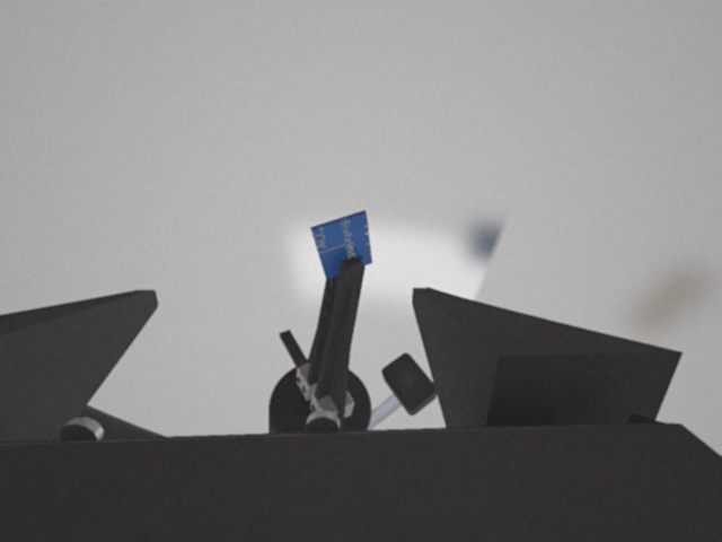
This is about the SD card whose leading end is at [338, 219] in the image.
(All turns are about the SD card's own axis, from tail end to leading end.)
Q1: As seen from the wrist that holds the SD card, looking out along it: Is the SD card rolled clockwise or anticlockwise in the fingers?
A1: anticlockwise
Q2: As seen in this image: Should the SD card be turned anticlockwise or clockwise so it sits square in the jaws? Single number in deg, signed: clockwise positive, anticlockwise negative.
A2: -13
